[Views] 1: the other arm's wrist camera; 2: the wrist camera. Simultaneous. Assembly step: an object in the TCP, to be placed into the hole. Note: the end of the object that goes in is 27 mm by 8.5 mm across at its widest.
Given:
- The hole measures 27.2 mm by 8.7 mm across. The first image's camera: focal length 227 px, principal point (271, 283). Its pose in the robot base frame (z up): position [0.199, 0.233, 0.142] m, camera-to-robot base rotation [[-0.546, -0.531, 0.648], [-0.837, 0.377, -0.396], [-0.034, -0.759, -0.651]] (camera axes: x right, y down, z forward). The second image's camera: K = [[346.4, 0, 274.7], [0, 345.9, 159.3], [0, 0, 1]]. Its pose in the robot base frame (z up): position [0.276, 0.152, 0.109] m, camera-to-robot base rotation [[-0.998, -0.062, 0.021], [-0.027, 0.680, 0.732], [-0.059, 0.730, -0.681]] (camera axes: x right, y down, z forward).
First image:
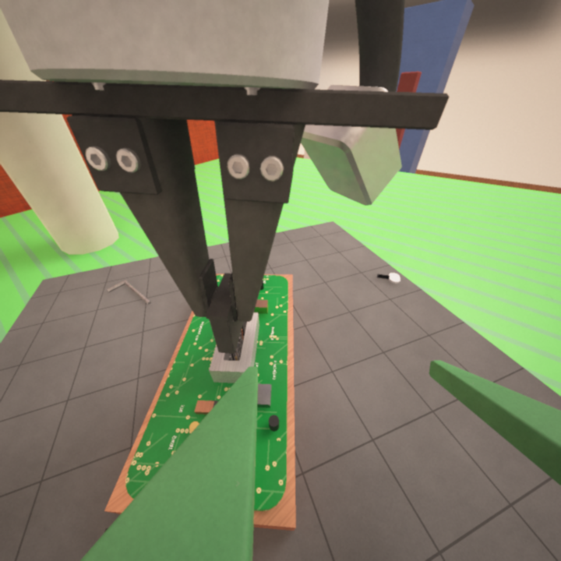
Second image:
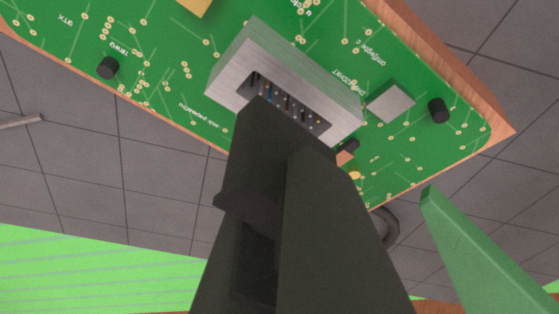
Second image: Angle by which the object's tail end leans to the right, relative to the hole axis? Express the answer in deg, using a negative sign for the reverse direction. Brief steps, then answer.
Leading end at (288, 133)
10 mm back along its center line: (287, 161)
If it were straight, that would be at (287, 162)
The difference has a component of 0.1 px to the right
At about 4.29 px/mm, that's 0.1 / 4.29 = 0.0 mm
Its tail end leans asin(0.0 / 10) = 0° that way
Answer: 0
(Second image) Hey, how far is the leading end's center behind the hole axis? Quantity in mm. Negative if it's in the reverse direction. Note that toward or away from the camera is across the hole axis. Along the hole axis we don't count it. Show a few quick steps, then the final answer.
The second image: leading end at (288, 133), hole at (285, 108)
The first image: leading end at (233, 331), hole at (236, 338)
Let g be the gap along the axis, d the offset away from the second image's camera, and s the offset to the right in the second image
s ≈ 1.1 mm
In the second image it looks 6.1 mm out along the axis: 0.62 g + 0.78 d - 0.01 s = 6.1
In the first image it looks 4.1 mm out along the axis: 0.6 g - 0.23 d - 0.76 s = 4.1
Solving: g = 8.6 mm, d = 1.0 mm
Answer: 1.0
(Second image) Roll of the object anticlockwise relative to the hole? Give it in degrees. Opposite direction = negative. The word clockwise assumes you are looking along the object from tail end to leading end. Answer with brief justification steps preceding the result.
Across its leading end, its midline runs from (246, 103) to (325, 159)
Matched to the hole, that would run from (244, 105) to (327, 158)
So it's rolled about 3° clockwise
Answer: -3
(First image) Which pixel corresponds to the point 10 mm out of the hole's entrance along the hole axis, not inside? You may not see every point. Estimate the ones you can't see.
(233, 327)
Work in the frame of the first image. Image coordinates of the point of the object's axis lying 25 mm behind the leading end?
(226, 297)
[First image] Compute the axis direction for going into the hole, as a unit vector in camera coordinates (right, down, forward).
[0.03, 0.76, 0.65]
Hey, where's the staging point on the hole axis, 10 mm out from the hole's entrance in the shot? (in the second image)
(284, 134)
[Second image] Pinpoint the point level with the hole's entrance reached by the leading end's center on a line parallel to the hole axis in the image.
(289, 112)
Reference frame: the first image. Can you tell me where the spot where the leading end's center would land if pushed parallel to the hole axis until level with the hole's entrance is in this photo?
(235, 340)
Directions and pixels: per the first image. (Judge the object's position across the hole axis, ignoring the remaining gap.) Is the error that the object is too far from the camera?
No
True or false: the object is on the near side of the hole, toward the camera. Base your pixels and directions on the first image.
True
